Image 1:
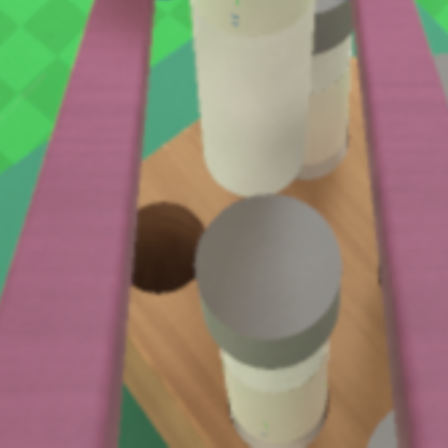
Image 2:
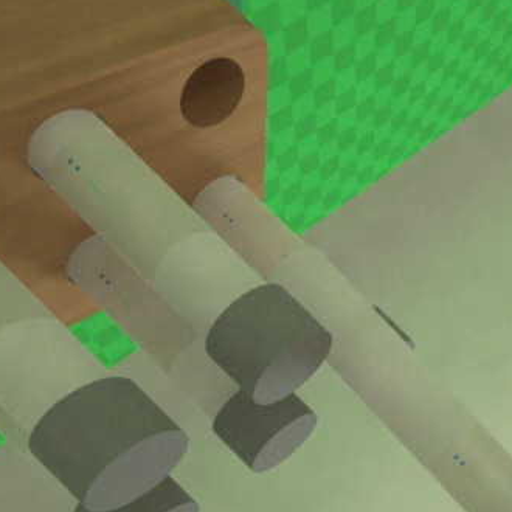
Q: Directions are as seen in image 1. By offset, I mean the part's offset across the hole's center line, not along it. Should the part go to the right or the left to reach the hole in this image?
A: The left
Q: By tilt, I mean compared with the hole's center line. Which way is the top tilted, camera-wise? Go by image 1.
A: Toward the camera.
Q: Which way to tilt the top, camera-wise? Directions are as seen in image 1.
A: Away from the camera.
